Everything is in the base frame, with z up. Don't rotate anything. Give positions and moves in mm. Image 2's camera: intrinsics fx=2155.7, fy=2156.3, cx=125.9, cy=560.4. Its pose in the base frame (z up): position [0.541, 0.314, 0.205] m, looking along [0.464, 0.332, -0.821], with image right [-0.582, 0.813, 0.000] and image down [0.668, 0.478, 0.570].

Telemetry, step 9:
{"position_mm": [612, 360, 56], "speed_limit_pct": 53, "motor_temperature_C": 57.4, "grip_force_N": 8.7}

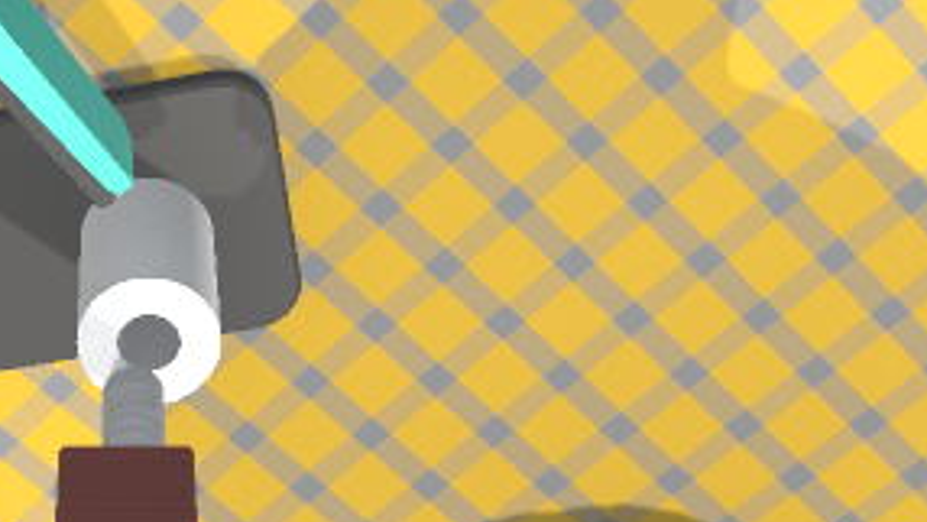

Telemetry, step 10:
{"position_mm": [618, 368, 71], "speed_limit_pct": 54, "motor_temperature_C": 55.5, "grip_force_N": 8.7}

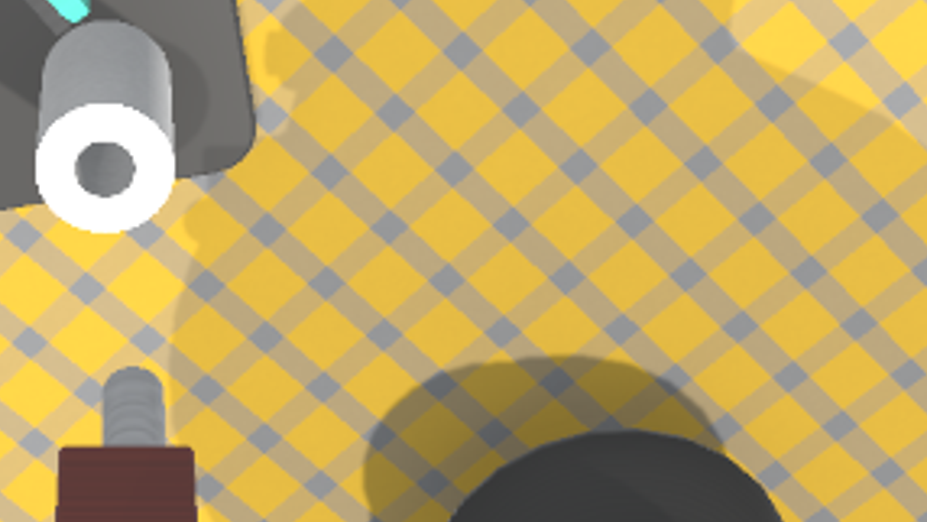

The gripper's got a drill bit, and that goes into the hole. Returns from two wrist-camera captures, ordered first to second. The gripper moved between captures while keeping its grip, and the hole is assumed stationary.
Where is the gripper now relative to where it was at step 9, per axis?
[6, 8, 15]
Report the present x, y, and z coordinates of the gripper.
[618, 368, 71]
